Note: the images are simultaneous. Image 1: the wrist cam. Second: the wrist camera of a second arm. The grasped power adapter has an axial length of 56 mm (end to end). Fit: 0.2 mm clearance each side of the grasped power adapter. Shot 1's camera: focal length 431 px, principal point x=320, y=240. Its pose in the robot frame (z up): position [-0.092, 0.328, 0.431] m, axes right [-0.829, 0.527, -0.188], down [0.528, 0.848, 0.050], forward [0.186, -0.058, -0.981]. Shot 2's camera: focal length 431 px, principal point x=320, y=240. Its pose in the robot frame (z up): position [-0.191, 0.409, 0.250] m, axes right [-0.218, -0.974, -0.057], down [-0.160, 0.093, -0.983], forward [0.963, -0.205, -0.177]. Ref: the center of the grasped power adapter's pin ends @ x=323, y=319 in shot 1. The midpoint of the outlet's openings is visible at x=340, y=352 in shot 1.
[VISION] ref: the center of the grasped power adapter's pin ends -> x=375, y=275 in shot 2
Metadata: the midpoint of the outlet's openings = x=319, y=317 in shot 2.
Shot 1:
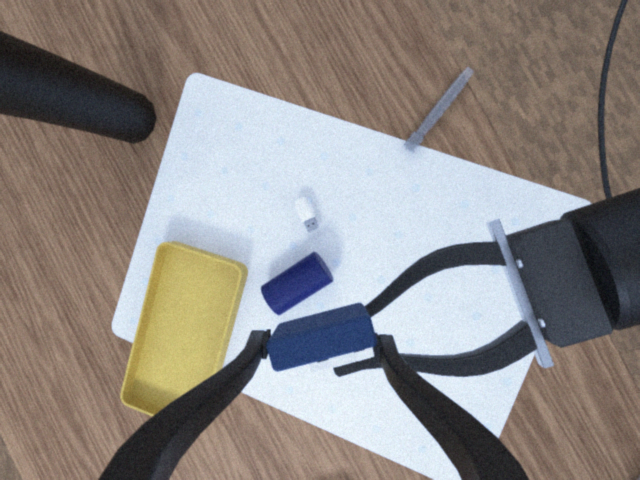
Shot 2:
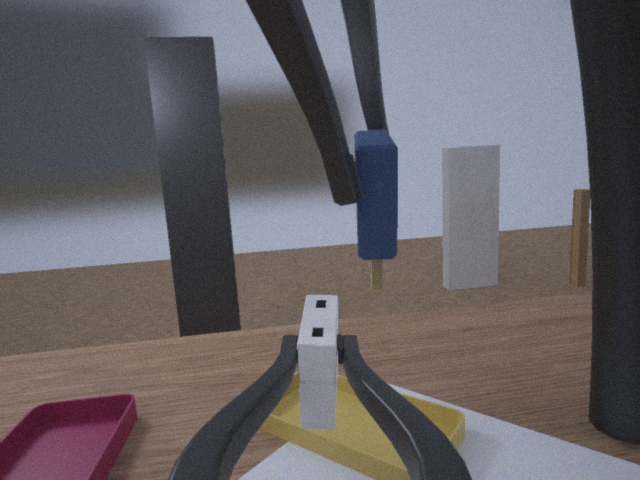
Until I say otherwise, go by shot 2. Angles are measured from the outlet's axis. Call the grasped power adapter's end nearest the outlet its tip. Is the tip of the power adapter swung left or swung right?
It's swung right.
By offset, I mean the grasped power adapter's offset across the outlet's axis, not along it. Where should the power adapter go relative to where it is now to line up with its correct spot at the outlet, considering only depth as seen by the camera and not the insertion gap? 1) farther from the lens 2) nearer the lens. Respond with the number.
2
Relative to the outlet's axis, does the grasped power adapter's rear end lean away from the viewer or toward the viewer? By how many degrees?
away, 1 degree
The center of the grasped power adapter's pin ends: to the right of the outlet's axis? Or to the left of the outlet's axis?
right
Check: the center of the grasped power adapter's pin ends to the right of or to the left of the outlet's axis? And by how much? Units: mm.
right, 22.9 mm
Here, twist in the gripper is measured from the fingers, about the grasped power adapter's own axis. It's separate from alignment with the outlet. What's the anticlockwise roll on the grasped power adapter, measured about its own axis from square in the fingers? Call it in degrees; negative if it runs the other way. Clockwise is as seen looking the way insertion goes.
17
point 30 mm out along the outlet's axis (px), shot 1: x=342, y=364
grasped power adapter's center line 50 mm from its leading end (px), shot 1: x=321, y=340
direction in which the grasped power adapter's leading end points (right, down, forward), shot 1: [0.02, 0.01, 1.00]
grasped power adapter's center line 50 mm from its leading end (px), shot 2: x=373, y=152
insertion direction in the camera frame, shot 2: [0.01, 0.93, 0.37]
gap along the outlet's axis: 18.3 mm
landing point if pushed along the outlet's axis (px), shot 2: x=373, y=313
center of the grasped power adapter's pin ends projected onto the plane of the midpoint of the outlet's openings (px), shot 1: x=323, y=315
